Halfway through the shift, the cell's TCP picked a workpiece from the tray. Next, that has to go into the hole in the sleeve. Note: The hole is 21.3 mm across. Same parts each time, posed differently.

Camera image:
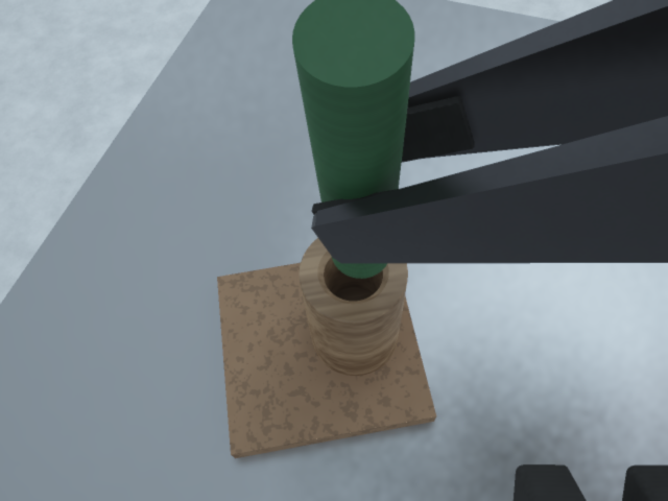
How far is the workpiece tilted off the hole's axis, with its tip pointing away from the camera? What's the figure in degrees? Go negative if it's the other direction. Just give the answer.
+9
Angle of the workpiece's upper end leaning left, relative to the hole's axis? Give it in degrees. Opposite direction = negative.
+1
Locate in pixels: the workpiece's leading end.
(361, 249)

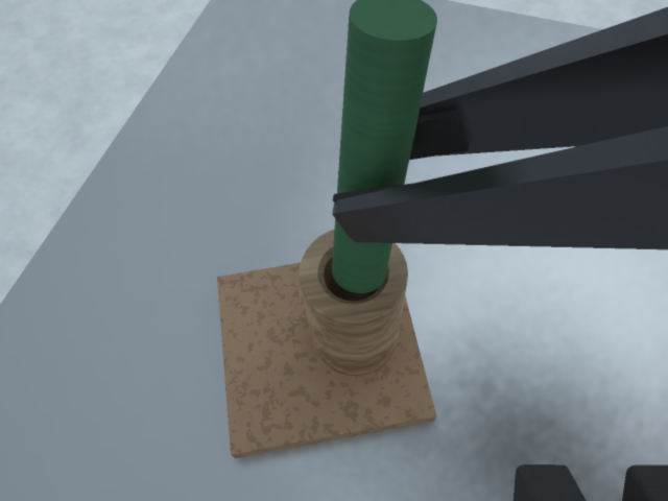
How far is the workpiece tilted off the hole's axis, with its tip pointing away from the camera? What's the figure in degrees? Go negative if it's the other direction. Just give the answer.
-8
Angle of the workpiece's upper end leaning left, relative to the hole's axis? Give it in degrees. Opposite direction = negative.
-5
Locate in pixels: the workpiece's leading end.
(359, 270)

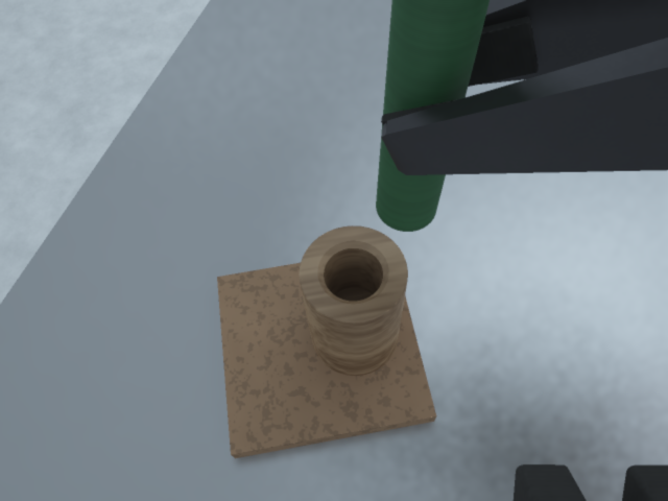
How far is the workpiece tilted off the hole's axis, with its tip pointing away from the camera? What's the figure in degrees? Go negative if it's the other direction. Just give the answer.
0
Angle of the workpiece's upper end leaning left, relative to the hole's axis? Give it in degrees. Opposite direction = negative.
-1
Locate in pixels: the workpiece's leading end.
(406, 205)

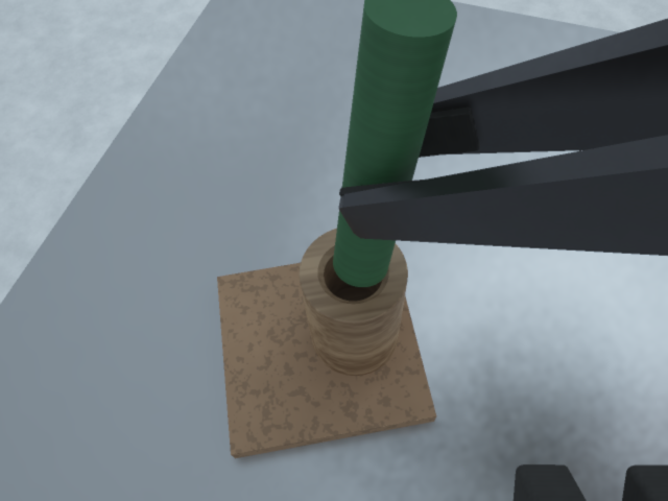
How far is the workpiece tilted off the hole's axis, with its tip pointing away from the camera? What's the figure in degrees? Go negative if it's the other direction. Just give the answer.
-5
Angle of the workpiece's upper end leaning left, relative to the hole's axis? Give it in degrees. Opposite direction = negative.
-6
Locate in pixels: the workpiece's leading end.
(360, 263)

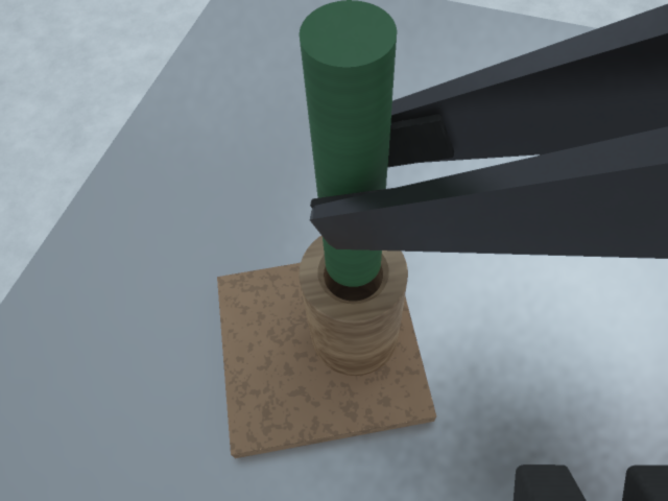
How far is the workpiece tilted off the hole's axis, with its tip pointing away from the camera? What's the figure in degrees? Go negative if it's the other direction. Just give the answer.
0
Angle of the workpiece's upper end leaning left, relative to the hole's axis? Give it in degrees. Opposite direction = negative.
0
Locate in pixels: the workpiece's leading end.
(353, 261)

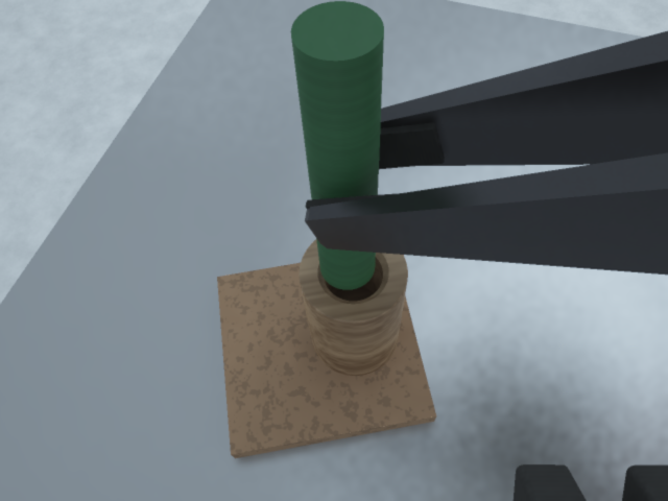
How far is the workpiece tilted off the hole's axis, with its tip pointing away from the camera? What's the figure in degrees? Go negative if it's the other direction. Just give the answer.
-3
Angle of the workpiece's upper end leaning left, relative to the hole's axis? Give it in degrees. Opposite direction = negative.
0
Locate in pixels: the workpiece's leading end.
(347, 265)

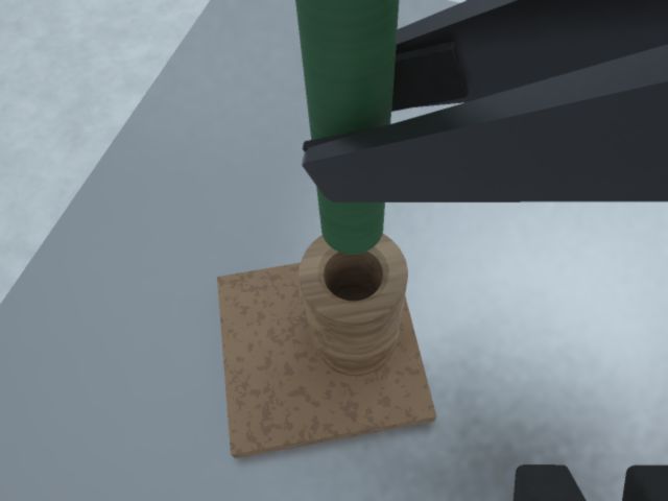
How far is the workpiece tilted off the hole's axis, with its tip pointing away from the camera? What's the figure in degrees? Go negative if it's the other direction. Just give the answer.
0
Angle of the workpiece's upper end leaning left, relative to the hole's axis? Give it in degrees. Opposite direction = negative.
0
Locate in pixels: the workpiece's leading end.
(352, 227)

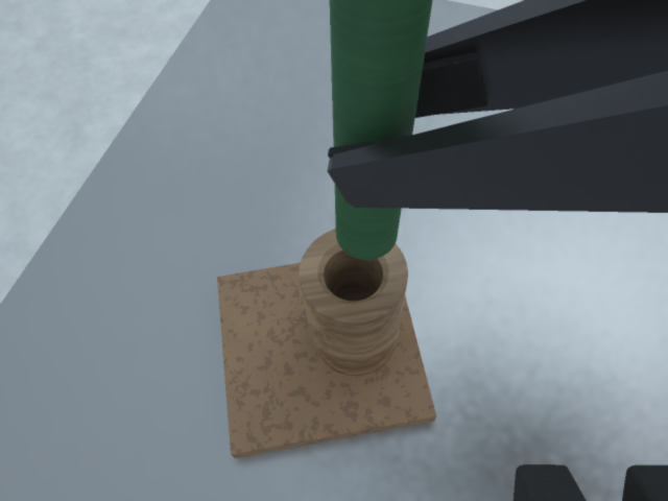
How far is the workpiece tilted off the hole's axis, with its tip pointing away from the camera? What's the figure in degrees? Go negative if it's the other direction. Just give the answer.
-1
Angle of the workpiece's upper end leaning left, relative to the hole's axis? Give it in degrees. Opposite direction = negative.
-1
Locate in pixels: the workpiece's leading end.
(366, 233)
